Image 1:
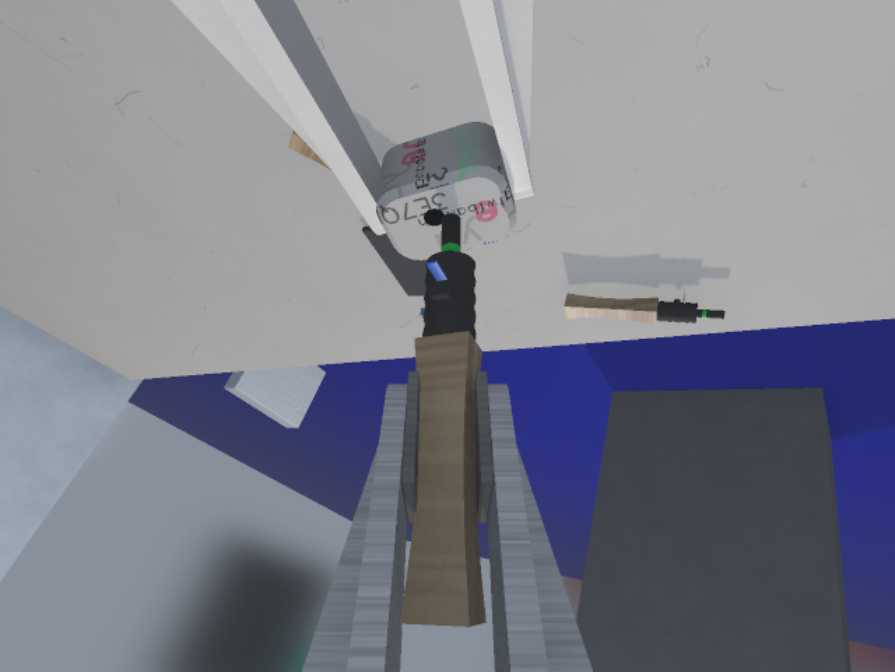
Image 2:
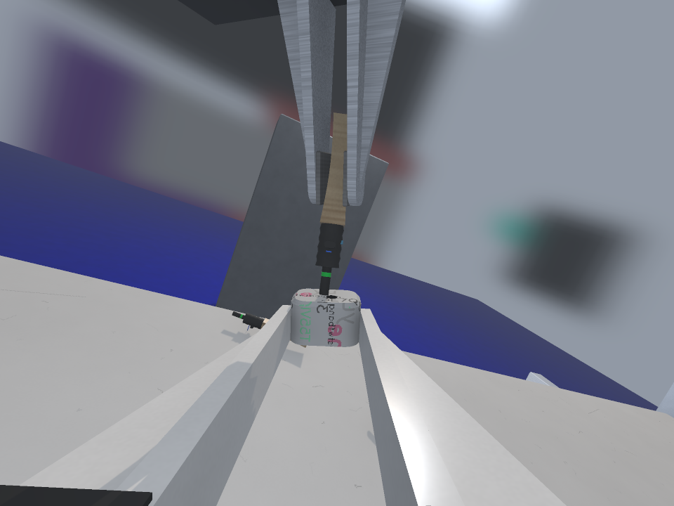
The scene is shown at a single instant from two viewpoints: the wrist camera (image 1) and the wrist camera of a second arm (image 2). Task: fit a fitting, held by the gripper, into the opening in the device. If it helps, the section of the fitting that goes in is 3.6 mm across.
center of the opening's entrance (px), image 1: [434, 217]
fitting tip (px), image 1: [451, 219]
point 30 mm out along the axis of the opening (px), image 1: [431, 343]
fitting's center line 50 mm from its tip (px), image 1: [446, 489]
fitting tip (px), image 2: [323, 294]
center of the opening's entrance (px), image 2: [331, 296]
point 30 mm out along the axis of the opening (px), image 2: [335, 216]
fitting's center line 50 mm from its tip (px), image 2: [340, 163]
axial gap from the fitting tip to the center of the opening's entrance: 0 mm
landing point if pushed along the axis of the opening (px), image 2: [323, 295]
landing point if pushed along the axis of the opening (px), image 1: [451, 217]
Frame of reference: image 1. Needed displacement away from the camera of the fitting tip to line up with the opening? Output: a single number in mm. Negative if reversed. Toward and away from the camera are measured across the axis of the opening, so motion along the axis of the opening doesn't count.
0
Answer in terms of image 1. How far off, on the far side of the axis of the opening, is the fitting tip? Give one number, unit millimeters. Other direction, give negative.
0
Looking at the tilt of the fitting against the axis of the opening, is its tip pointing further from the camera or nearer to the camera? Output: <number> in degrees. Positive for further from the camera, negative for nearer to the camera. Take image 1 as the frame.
-12
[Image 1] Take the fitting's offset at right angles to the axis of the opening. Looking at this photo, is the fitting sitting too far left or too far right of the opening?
It's sitting too far right.
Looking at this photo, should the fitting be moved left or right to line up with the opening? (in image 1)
It should be moved left.
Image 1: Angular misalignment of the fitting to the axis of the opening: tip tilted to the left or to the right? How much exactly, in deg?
right, 1°
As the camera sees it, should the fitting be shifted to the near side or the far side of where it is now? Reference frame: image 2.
the near side
